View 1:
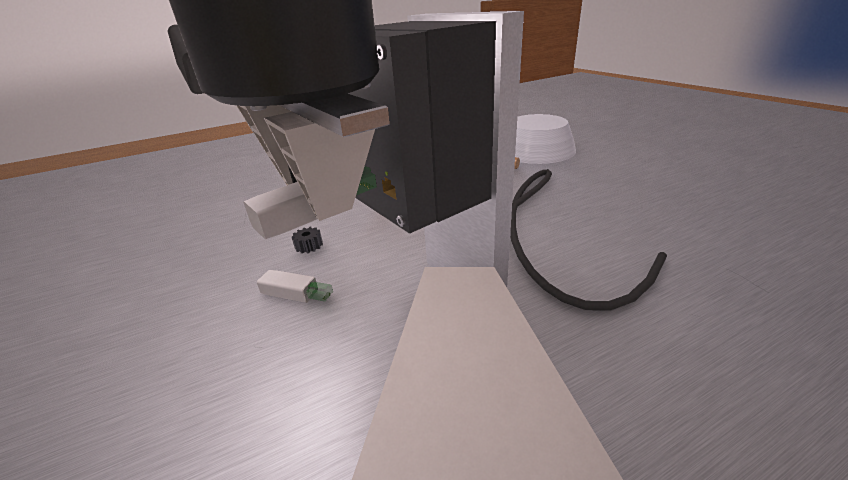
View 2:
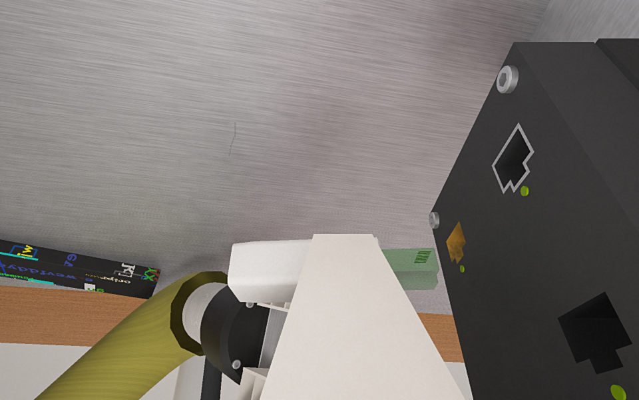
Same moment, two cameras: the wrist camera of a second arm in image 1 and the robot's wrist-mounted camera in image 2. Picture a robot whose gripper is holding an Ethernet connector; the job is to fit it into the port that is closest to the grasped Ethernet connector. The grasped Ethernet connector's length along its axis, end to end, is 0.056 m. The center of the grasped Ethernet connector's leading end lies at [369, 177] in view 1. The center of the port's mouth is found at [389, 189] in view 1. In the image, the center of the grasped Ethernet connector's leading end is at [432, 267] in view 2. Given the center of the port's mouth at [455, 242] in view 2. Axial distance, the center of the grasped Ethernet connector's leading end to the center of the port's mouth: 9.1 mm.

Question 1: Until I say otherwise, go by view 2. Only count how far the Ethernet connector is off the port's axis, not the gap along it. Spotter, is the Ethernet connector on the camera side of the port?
Yes
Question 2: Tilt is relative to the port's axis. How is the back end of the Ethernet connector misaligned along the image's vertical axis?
Tilted down
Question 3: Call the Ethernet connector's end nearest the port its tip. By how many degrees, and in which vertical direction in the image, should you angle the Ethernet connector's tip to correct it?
2° down
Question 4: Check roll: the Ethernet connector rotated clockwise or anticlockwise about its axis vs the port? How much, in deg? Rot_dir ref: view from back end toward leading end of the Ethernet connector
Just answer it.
1° clockwise
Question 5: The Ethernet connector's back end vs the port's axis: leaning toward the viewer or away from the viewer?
away
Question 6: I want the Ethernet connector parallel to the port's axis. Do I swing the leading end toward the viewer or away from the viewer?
away
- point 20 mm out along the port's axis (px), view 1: [353, 202]
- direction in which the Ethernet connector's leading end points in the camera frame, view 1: [0.75, -0.39, 0.53]
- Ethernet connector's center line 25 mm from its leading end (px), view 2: [344, 270]
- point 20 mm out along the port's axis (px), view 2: [389, 242]
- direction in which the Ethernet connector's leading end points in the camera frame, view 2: [1.00, -0.04, -0.05]
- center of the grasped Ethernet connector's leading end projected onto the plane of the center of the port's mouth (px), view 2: [464, 267]
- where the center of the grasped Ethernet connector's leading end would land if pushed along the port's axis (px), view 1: [385, 172]
